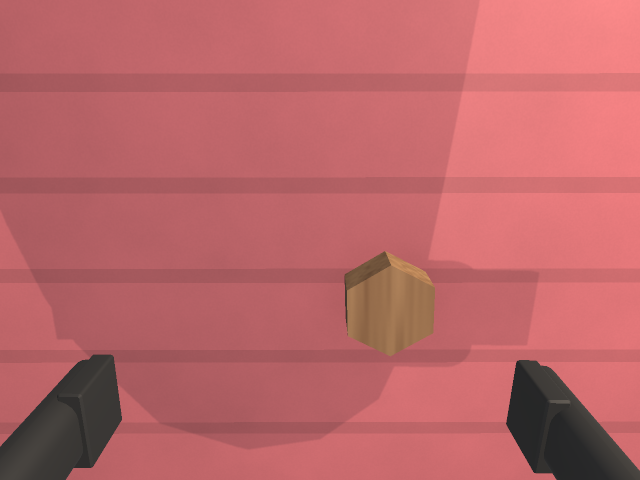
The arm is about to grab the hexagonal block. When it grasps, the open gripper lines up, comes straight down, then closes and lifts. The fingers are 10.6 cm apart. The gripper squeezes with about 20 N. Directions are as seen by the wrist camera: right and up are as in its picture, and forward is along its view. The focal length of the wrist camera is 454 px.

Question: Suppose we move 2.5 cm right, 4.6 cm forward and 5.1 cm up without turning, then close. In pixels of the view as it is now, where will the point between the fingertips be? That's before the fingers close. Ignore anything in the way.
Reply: [383, 212]

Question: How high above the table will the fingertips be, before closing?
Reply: 0.7 cm

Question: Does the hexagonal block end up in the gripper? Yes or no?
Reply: No

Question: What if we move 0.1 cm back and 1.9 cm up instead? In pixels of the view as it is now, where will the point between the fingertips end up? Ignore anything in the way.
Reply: [315, 321]

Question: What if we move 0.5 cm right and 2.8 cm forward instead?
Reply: [330, 362]

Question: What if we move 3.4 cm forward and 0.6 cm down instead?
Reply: [316, 375]

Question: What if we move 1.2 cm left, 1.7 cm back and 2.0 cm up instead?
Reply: [263, 329]
